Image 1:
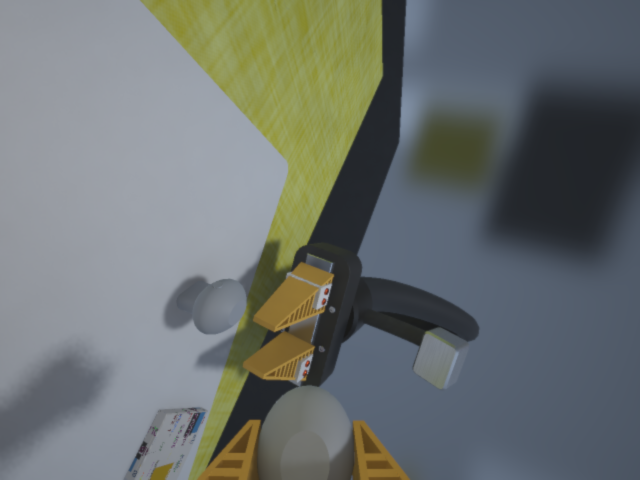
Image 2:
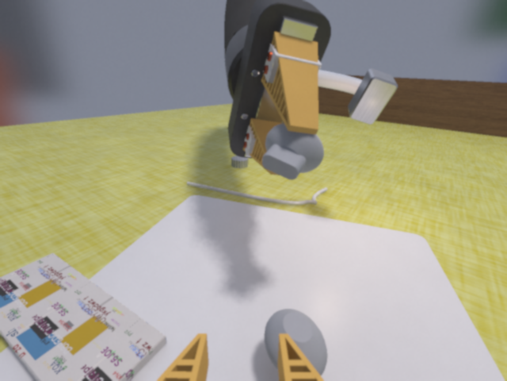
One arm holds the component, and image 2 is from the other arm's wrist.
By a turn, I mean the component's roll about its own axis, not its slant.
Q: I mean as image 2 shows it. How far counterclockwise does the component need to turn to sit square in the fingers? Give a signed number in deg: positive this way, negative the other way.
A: -4
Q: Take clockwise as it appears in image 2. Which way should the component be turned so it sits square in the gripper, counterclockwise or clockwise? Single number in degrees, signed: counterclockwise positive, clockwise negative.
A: -4
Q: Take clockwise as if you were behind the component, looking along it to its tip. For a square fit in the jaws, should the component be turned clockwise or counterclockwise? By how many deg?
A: counterclockwise, 4 degrees
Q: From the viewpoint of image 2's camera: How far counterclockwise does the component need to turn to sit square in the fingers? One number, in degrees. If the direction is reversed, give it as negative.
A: -4
